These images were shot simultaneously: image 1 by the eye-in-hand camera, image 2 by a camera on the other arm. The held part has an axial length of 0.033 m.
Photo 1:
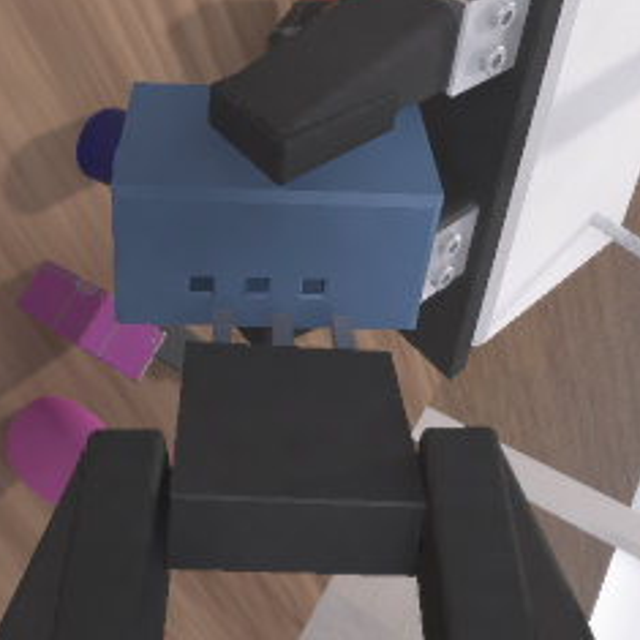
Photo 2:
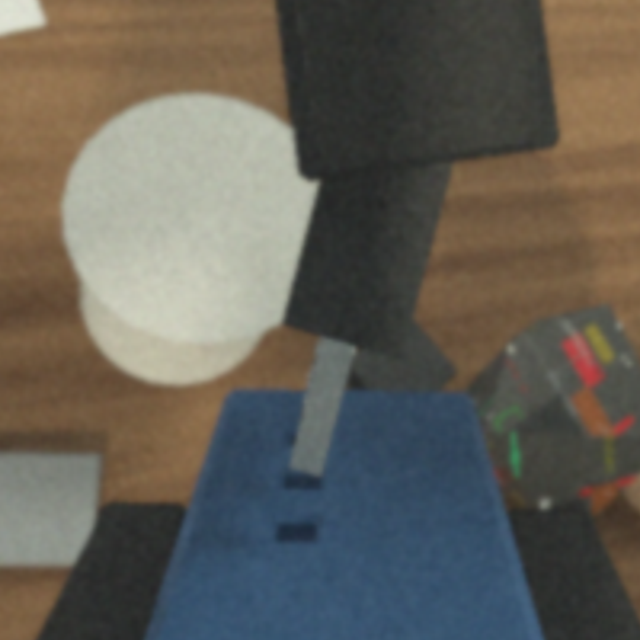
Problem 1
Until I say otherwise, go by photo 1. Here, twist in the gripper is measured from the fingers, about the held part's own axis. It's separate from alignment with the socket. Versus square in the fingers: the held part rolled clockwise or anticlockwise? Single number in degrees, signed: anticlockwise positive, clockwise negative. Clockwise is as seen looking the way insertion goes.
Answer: -6
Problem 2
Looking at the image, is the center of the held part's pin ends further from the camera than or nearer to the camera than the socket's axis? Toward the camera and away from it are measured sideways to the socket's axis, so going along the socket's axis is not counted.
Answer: Nearer
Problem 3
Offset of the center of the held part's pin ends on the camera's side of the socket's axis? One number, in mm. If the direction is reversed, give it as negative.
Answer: 0.9
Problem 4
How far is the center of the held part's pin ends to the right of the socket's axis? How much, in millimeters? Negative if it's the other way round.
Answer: 3.3
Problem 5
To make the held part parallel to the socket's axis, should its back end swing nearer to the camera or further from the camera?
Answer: Further
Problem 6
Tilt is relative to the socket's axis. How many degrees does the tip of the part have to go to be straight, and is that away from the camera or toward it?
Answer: 14°, toward the camera
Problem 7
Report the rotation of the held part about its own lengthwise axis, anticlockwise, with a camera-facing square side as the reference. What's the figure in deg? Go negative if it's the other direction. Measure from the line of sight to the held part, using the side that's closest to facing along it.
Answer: -9
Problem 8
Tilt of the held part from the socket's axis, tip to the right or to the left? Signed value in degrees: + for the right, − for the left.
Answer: -1
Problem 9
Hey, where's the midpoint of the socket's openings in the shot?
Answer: (257, 287)
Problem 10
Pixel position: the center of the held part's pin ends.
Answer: (281, 319)
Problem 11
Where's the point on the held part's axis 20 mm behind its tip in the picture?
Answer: (289, 433)
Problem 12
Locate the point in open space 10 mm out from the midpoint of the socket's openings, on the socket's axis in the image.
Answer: (257, 348)
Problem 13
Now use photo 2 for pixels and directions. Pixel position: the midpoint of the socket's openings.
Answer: (301, 477)
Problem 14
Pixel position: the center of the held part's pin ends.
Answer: (314, 420)
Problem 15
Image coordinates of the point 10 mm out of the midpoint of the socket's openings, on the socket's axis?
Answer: (303, 360)
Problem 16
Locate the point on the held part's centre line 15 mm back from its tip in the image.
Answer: (360, 245)
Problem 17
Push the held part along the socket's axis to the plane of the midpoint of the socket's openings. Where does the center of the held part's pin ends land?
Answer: (313, 496)
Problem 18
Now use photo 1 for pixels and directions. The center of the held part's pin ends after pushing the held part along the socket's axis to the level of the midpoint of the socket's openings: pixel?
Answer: (280, 282)
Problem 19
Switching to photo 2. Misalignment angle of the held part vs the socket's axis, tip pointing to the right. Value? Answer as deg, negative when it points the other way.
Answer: -14
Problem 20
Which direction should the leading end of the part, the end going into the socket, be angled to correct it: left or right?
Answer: right
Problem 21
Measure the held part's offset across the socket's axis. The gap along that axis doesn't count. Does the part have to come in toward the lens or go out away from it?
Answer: out
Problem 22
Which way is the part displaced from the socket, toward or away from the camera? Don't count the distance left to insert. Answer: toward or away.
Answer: toward
